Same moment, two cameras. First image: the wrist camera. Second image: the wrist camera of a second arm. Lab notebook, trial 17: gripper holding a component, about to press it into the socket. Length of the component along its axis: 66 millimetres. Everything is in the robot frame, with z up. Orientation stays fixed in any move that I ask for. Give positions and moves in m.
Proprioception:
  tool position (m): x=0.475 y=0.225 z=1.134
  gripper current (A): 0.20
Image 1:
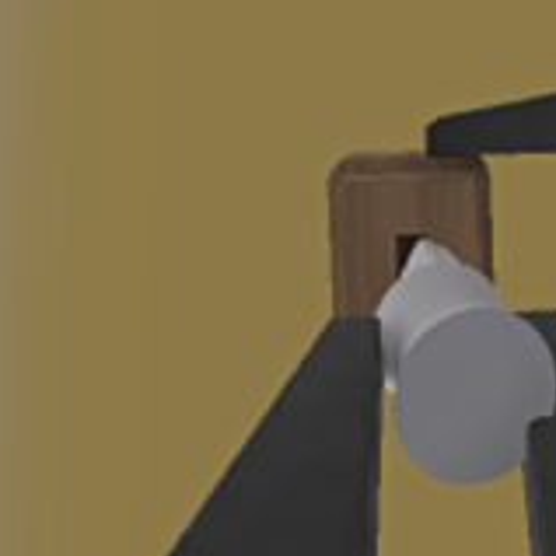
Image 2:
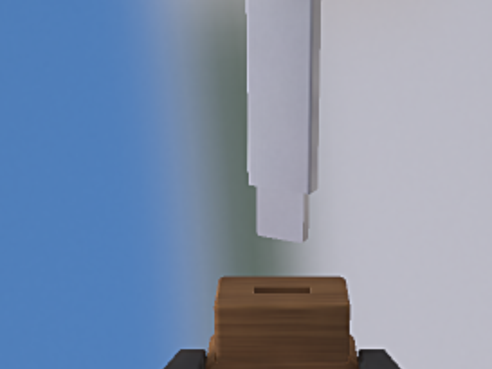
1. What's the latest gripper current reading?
0.20 A
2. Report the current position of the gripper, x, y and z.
x=0.475 y=0.225 z=1.134
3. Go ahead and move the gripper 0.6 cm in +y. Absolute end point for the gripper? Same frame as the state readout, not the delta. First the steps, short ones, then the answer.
Now at x=0.475 y=0.225 z=1.134
Move by x=0.000 y=0.006 z=0.000
x: 0.475 + 0.000 = 0.475
y: 0.225 + 0.006 = 0.231
z: 1.134 + 0.000 = 1.134
Answer: x=0.475 y=0.231 z=1.134
